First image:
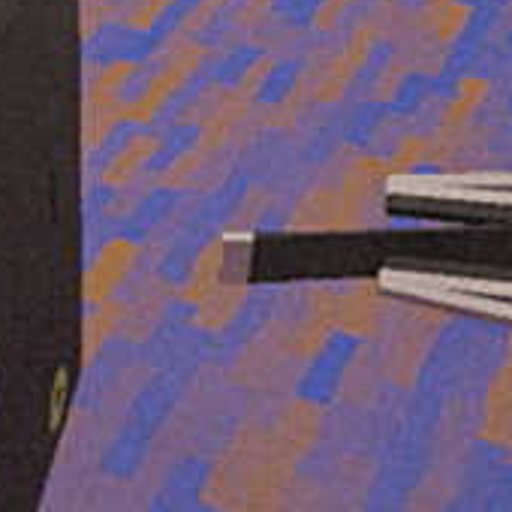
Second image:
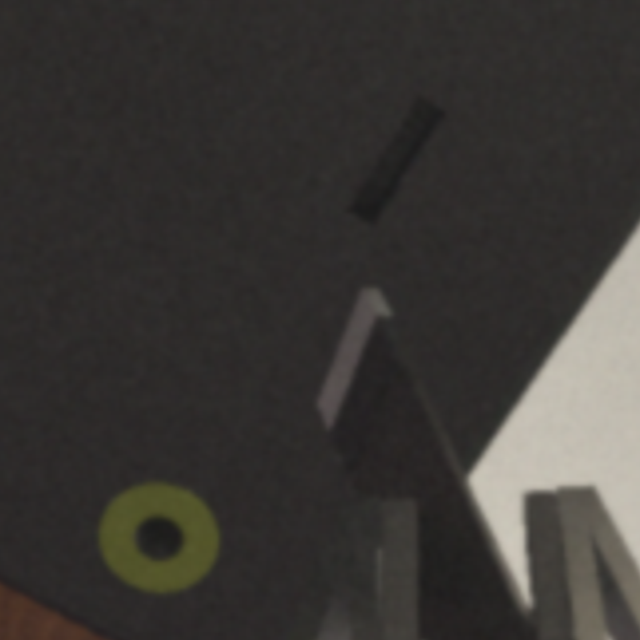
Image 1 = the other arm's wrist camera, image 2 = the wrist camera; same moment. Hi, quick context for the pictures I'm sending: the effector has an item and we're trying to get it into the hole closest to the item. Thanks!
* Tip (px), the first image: [220, 259]
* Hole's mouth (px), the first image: [54, 200]
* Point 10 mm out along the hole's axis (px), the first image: [123, 209]
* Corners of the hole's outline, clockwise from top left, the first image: [55, 165], [56, 226], [53, 234], [51, 173]
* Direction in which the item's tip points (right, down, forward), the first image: [-1.00, 0.03, -0.02]
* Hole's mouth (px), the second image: [394, 164]
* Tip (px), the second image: [347, 347]
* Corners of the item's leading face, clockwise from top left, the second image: [363, 286], [378, 289], [331, 406], [317, 403]
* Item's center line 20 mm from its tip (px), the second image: [413, 492]
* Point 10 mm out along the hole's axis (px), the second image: [393, 203]
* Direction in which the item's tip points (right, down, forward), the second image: [-0.24, -0.60, 0.76]
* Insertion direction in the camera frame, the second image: [0.00, -0.48, 0.88]
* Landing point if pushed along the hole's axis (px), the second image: [354, 240]
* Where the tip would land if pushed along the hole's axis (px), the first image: [55, 237]
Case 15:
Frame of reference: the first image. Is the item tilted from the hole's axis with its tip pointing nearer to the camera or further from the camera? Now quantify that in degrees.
13 degrees nearer
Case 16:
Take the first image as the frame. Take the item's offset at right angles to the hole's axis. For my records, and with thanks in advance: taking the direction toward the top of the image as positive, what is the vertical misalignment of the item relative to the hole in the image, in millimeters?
-5.2 mm
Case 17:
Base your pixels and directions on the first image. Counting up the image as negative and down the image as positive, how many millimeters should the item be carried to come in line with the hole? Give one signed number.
-5.2 mm
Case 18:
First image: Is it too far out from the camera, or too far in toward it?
Too far out from the camera, 4.7 mm.
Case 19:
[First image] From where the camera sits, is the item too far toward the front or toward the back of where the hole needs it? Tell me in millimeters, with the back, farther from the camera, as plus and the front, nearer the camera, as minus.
+4.7 mm
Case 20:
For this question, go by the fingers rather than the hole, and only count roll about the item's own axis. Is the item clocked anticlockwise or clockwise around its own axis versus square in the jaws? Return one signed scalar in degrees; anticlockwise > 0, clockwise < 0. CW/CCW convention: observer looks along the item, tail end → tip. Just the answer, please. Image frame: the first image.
-25
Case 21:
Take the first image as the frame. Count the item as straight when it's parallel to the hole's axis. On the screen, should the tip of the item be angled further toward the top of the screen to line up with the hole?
Yes
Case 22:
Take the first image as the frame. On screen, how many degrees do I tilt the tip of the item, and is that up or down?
10°, up
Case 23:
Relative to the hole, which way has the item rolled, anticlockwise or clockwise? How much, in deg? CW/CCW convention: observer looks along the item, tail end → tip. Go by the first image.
11 degrees anticlockwise
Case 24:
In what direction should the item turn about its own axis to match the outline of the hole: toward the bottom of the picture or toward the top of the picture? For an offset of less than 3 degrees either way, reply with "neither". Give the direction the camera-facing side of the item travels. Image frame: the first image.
Up
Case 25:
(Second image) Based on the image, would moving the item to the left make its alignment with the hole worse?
Yes
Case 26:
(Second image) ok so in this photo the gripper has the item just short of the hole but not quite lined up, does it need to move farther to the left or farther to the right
farther to the right
